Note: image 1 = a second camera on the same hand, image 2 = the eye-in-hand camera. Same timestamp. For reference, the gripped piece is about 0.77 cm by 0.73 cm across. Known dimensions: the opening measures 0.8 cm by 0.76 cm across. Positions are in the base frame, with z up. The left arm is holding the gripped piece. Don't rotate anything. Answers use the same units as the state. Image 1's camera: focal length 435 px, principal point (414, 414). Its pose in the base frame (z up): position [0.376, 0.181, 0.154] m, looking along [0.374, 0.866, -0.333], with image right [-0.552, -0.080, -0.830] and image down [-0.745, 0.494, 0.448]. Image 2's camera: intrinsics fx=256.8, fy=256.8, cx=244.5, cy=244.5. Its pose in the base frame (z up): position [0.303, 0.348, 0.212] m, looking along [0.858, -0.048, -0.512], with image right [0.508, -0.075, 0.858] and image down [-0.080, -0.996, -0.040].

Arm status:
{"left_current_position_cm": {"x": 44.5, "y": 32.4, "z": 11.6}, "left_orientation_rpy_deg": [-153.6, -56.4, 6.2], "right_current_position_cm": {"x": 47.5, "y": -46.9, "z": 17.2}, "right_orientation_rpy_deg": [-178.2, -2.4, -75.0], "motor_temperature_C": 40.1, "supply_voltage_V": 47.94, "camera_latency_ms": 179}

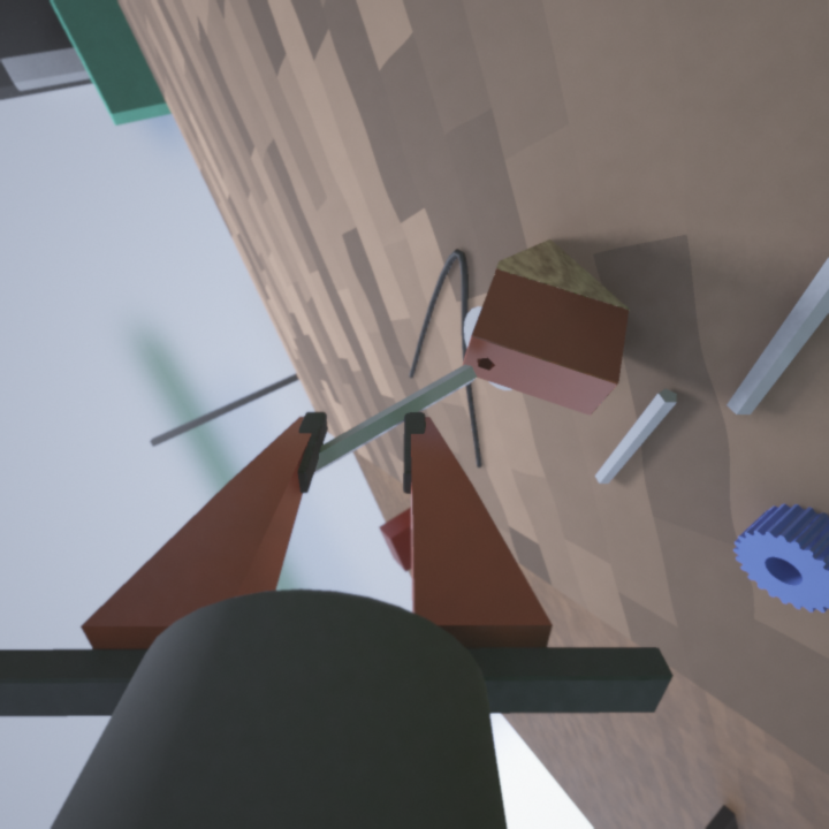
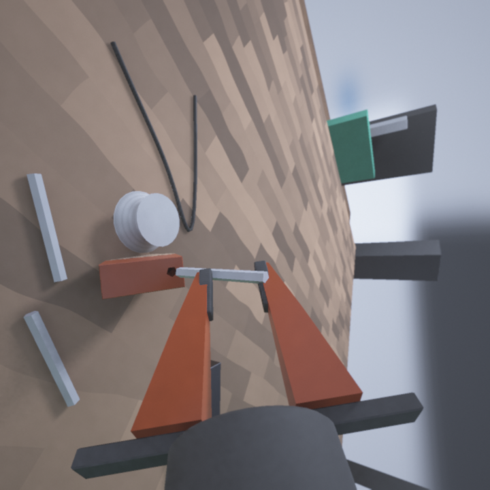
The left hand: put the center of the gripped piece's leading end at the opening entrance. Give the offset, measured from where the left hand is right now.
{"x": 0.0, "y": 0.0, "z": -0.8}

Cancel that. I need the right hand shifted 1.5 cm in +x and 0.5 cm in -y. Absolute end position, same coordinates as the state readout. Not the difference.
{"x": 49.0, "y": -47.4, "z": 17.2}
